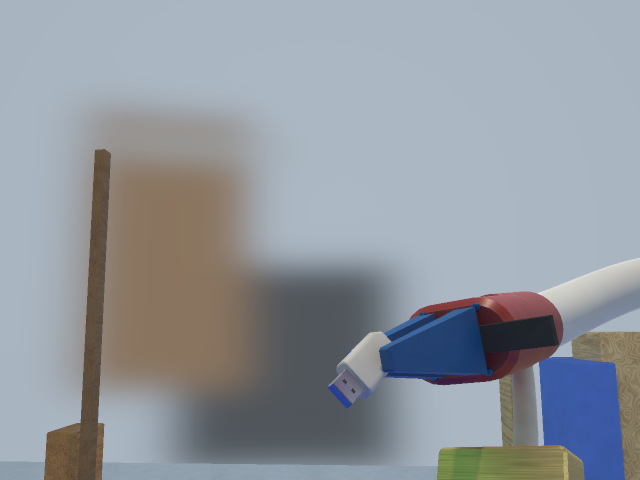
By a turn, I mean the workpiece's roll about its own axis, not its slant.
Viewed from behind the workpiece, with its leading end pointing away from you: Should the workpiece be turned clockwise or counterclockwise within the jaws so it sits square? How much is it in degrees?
26 degrees counterclockwise
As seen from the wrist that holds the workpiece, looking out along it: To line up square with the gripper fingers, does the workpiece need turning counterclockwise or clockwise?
Counterclockwise
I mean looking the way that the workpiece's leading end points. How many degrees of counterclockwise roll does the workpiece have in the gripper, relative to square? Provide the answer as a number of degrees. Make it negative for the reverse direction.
-26
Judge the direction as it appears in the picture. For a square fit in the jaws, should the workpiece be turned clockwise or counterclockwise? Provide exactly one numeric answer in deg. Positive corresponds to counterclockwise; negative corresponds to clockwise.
-26
